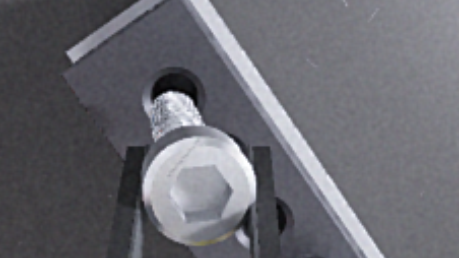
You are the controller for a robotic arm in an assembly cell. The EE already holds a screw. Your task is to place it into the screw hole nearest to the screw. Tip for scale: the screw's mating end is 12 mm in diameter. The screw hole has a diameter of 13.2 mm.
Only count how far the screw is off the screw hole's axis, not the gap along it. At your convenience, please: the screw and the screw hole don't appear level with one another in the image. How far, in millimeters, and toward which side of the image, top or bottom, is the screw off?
Toward the bottom, 2 mm

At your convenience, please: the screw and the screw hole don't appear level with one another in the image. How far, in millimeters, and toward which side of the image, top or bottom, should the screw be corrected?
Toward the top, 2 mm

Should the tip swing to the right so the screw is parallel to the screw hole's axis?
yes

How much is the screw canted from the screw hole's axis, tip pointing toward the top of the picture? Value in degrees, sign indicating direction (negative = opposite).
-1

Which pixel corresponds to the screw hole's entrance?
[174, 98]

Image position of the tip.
[172, 114]

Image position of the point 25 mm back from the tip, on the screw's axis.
[179, 134]

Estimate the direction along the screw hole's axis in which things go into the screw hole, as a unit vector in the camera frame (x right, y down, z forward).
[-0.03, -0.14, 0.99]

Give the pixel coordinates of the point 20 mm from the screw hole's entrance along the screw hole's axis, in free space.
[172, 111]

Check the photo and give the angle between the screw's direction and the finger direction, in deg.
21

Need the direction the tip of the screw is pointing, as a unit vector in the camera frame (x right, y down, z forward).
[-0.12, -0.13, 0.98]

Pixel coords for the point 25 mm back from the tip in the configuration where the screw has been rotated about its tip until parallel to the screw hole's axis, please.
[169, 135]
